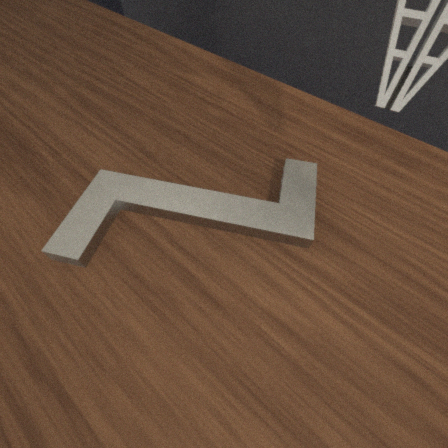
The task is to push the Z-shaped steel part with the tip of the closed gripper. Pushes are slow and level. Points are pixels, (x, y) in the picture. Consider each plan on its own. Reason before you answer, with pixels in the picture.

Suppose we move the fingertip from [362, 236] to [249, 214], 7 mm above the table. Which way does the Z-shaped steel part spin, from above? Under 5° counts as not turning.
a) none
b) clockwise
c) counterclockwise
Center of mass: [198, 206]
Looking along the push, its line passes 1 mm right of the center of mass.
That leaves almost no lever to turn it.
Answer: a

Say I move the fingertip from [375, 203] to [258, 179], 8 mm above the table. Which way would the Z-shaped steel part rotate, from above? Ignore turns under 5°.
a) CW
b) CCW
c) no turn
Center of mass: [198, 206]
Looking along the push, its line passes 38 mm right of the center of mass.
Pushing on the right turns it counterclockwise.
Answer: b

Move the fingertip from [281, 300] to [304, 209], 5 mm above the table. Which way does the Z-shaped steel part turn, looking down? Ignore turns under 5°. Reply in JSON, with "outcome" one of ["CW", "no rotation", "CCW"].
Center of mass: [198, 206]
Looking along the push, its line passes 75 mm right of the center of mass.
Pushing on the right turns it counterclockwise.
Answer: {"outcome": "CCW"}
